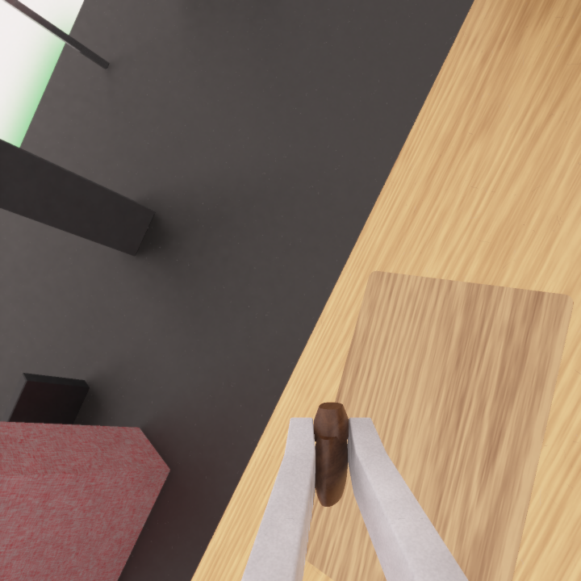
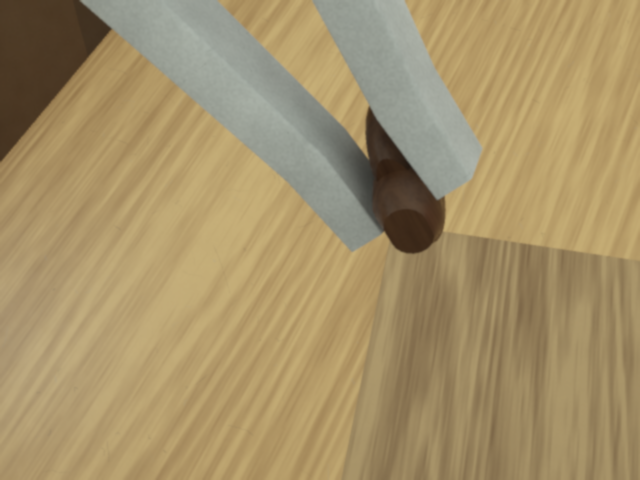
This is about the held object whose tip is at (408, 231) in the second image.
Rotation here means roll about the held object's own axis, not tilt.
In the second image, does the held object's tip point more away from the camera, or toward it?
toward
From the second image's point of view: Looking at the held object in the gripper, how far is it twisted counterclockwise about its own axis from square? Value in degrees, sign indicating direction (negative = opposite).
-15
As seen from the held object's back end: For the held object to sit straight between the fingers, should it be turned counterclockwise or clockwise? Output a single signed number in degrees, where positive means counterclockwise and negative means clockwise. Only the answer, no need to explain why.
-15
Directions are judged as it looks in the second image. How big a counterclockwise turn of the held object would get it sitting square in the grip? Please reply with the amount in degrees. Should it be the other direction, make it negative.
15
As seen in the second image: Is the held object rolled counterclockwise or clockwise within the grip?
clockwise
